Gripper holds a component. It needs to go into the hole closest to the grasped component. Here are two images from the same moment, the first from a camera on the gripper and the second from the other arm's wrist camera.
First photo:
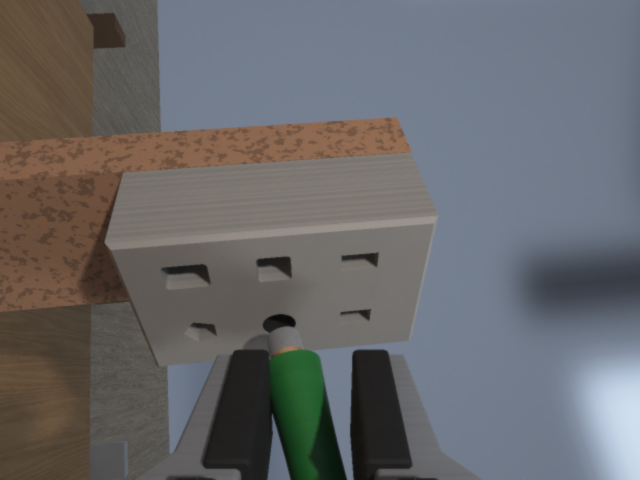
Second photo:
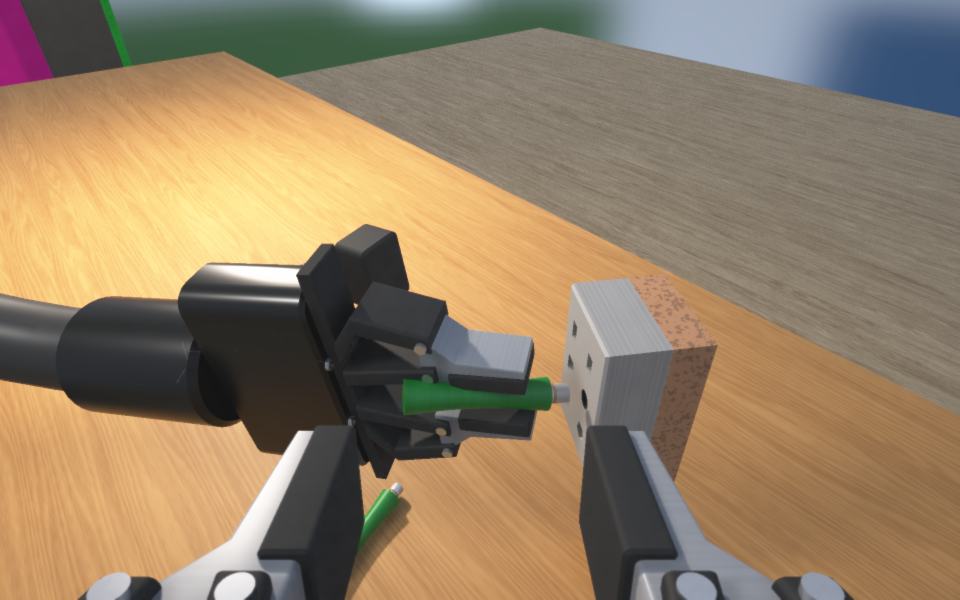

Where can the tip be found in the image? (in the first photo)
(282, 336)
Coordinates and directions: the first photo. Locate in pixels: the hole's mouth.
(279, 324)
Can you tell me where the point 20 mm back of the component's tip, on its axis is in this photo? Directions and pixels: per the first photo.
(302, 416)
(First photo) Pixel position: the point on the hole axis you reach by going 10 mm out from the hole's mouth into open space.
(282, 359)
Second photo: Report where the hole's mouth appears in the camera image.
(584, 399)
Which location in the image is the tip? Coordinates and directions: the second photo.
(566, 393)
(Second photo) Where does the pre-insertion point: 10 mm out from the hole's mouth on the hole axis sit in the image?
(560, 402)
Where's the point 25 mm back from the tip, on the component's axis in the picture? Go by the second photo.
(506, 394)
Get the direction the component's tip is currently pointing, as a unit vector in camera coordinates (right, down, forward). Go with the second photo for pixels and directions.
[0.98, 0.01, 0.21]
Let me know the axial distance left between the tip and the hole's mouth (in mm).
6.3
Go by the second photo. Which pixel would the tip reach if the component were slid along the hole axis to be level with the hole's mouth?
(581, 391)
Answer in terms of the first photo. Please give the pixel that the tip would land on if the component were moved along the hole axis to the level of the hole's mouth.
(280, 314)
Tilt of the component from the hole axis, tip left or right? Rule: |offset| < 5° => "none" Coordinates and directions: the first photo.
Left
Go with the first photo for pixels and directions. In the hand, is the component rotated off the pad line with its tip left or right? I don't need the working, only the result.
Left
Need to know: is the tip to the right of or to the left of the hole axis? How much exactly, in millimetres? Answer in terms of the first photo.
0.6 mm right
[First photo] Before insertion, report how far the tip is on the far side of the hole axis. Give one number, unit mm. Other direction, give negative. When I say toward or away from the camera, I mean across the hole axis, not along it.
-3.8
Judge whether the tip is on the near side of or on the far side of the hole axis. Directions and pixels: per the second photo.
Far side
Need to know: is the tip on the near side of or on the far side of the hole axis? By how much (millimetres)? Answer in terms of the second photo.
2.1 mm to the far side
